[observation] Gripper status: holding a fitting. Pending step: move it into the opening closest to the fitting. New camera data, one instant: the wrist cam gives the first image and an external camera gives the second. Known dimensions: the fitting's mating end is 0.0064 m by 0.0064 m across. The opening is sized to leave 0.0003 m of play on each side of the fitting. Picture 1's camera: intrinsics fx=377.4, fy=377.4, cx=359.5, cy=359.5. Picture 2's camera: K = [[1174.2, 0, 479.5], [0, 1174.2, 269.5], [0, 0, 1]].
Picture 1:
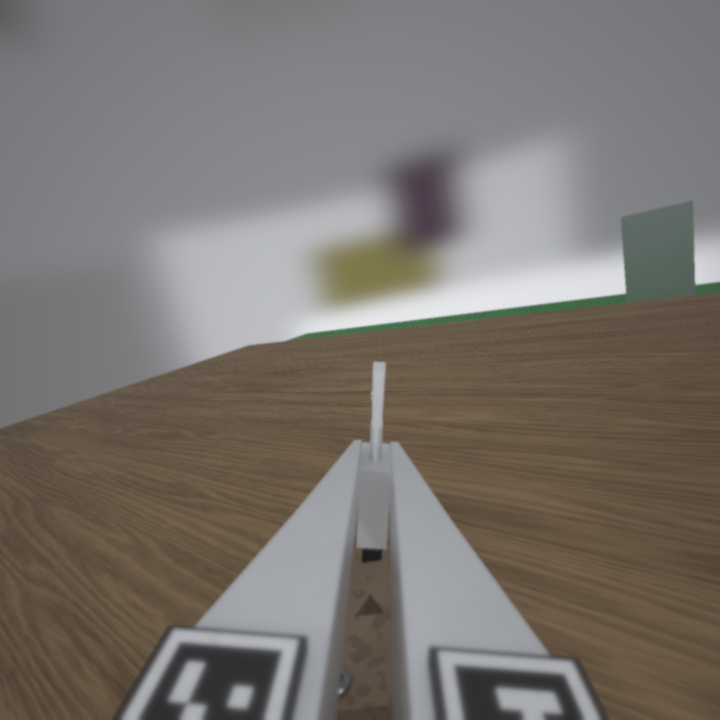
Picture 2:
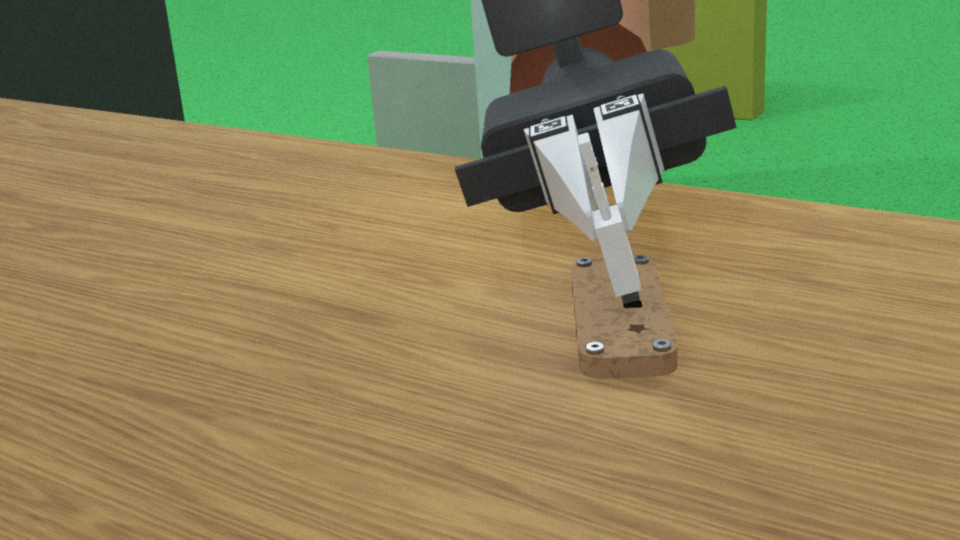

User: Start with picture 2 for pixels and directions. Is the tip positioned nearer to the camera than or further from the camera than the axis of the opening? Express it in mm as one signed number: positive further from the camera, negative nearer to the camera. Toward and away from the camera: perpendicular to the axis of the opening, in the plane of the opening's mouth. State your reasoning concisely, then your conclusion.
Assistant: Picture 2: tip at (631, 298), opening at (632, 304)
Picture 1: tip at (371, 544), opening at (371, 554)
Let g be the gap along the axis, d the offset away from picture 2's camera, and s the offset to the right in picture 2
s ≈ -0.5 mm
In picture 2 it looks 2.1 mm out along the axis: 0.91 g + 0.4 d = 2.1
In picture 1 it looks 3.0 mm out along the axis: 0.78 g - 0.6 d + 0.17 s = 3.0
Solving: g = 2.9 mm, d = -1.4 mm
Final answer: -1.4
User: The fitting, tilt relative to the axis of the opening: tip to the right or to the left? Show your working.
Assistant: Tip at (631, 298)
50 mm back along its center line: (594, 173)
If it were straight, that would be at (628, 168)
The difference has a component of 34.5 px to the left
At about 2.85 px/mm, that's 34.5 / 2.85 = 12.1 mm
Its back end leans asin(12.1 / 50) = 14° that way, so its tip points to the right
Final answer: right
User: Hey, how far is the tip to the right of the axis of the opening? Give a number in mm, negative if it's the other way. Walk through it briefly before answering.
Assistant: Tip at (631, 298), opening at (632, 304)
Gap along the axis ≈ 2.9 mm
Pushed straight in, it lands at (631, 305)
Its miss has a component of 1.3 px to the left
Scale that way ≈ 2.73 px/mm
Offset = 1.3 / 2.73 = 0.5 mm
Final answer: -0.5
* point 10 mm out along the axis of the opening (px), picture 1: (365, 529)
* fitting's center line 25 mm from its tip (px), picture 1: (374, 479)
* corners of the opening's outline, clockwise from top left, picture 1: (362, 548), (381, 545), (381, 560), (361, 563)
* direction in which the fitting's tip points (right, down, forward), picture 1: [-0.03, 0.97, 0.24]
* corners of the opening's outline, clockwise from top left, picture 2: (622, 300), (641, 299), (642, 307), (623, 308)
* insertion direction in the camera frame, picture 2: [0.07, 0.93, 0.37]
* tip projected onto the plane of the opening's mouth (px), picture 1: (373, 551)
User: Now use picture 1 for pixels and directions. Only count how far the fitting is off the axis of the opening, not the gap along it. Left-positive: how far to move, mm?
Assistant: 0.8 mm
